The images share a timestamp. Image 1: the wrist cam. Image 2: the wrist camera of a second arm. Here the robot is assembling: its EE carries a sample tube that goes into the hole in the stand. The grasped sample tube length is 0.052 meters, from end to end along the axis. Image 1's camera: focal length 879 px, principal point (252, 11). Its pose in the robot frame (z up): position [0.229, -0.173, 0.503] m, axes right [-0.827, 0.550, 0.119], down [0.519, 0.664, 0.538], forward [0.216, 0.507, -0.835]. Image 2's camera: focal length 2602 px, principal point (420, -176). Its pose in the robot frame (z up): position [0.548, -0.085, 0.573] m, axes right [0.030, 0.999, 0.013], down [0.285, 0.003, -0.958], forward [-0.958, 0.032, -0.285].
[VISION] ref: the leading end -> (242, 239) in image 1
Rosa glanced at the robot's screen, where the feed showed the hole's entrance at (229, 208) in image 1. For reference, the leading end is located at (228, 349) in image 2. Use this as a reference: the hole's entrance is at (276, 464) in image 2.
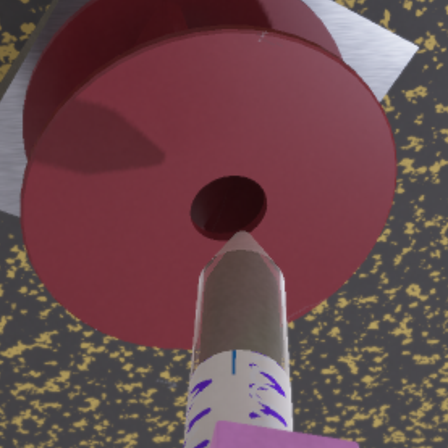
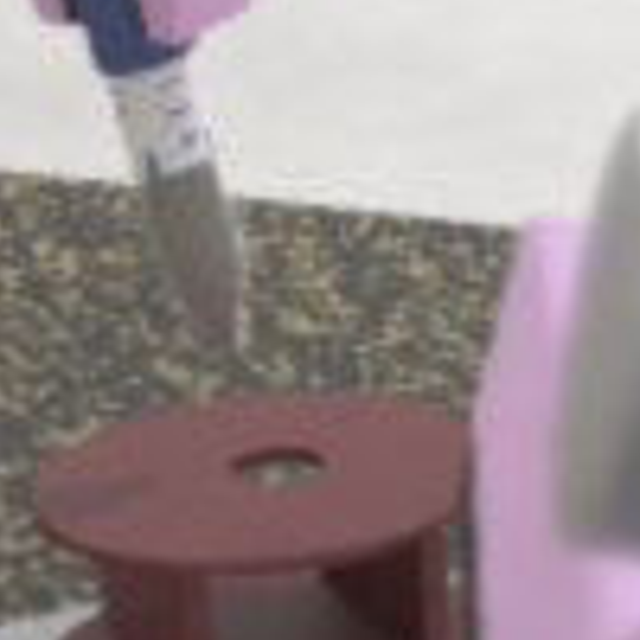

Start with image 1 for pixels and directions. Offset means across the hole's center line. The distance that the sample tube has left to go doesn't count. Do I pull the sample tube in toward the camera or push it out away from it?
Push it out away from the camera, 5.4 mm.
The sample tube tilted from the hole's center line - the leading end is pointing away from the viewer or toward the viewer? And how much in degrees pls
6° away
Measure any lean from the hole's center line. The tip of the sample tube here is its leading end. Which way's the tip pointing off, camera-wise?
Away from the camera.
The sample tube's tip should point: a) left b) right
a
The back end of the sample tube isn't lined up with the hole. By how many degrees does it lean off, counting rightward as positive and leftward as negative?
-11°
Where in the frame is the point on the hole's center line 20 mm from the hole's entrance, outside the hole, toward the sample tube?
(260, 305)
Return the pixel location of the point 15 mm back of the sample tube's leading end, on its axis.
(240, 320)
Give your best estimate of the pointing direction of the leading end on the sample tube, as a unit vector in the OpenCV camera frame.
[0.00, -0.35, 0.94]
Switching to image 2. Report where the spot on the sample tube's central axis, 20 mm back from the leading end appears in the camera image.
(185, 197)
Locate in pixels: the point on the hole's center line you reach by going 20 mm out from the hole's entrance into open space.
(264, 300)
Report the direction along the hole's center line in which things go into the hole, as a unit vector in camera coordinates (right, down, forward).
[0.06, 0.99, 0.12]
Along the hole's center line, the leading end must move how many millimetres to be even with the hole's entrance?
13.7 mm
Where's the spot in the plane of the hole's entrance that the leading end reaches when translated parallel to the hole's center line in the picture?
(236, 460)
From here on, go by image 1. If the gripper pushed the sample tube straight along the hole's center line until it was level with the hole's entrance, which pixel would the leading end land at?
(222, 178)
